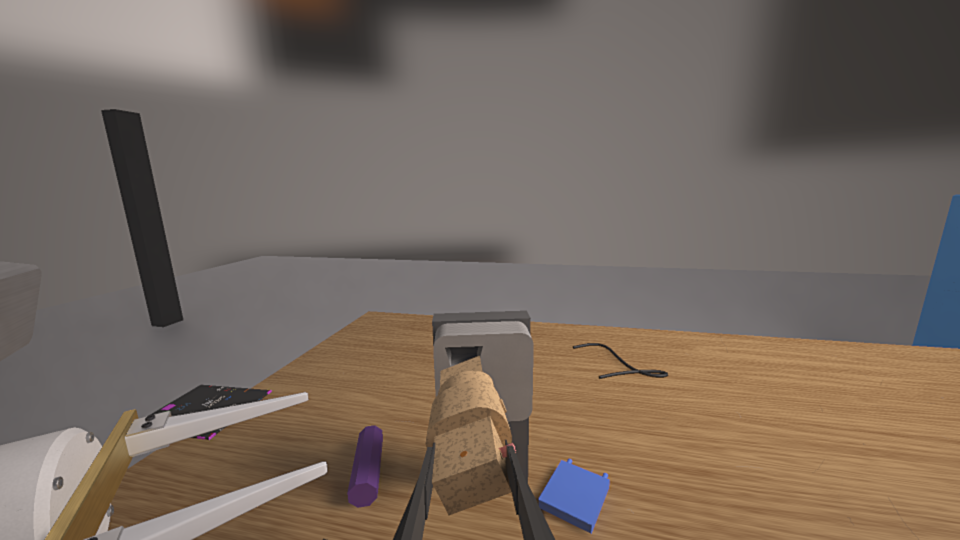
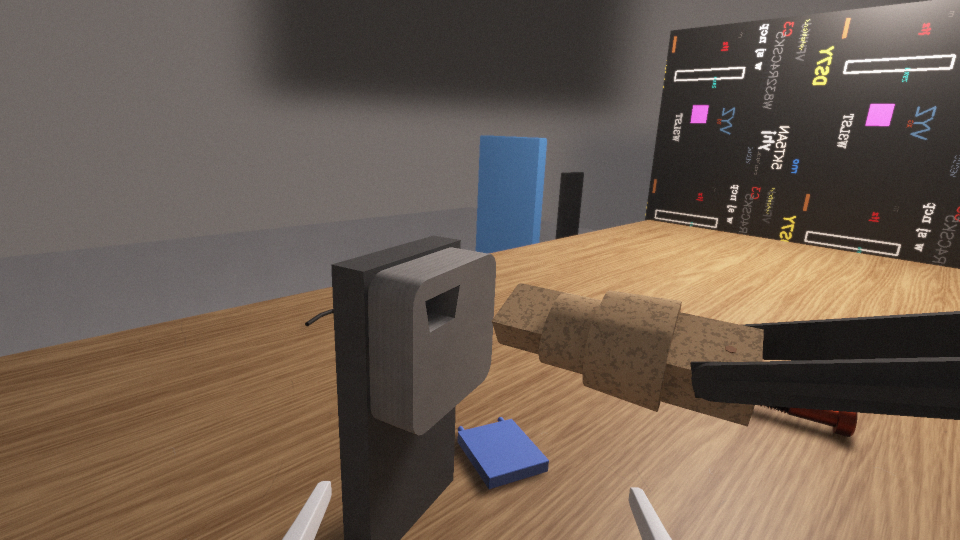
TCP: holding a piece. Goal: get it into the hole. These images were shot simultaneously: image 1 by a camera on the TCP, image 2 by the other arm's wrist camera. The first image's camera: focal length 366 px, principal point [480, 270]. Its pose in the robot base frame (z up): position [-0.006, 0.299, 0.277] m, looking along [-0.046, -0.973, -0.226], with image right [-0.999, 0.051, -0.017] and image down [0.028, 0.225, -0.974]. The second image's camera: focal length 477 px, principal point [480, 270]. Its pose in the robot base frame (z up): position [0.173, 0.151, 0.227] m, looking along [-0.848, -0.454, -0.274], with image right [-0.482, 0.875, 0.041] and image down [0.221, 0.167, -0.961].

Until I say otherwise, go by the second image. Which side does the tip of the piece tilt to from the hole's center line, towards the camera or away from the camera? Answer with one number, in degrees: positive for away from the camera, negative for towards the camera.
-2
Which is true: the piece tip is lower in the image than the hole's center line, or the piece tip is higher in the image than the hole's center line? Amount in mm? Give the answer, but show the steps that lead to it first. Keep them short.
Tip at [506, 314], hole at [443, 308]
Gap along the axis ≈ 33.0 mm
Pushed straight in, it lands at [443, 300]
Its miss has a component of 8.7 px up in the image
Scale that way ≈ 2.13 px/mm
Offset = 8.7 / 2.13 = 4.1 mm
Final answer: Higher, 4.1 mm
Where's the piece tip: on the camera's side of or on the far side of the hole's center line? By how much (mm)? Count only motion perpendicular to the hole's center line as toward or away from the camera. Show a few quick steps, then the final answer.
The second image: tip at [506, 314], hole at [443, 308]
The first image: tip at [464, 372], hole at [464, 356]
Let g be the gap along the axis, d the offset away from the second image's camera, and s the offset downward in the second image
s ≈ -4.1 mm
In the second image it looks 27.4 mm out along the axis: 0.86 g + 0.51 d + 0.01 s = 27.4
In the first image it looks -0.2 mm across the axis (right is positive): 0.92 d - 0.39 s = -0.2
Solving: g = 33.1 mm, d = -2.0 mm
Final answer: Camera's side, 2.0 mm
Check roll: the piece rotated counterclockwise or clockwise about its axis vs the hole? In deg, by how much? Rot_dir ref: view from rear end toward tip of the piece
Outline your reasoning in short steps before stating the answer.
Across its tip, its midline runs from [505, 301] to [507, 327]
Matched to the hole, that would run from [507, 299] to [505, 330]
So it's rolled about 20° counterclockwise
Final answer: Counterclockwise, 20 deg
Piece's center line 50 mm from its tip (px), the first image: [467, 418]
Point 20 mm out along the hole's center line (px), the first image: [464, 368]
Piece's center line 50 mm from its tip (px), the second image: [622, 343]
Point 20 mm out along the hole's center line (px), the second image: [480, 317]
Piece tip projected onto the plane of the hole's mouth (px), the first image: [463, 351]
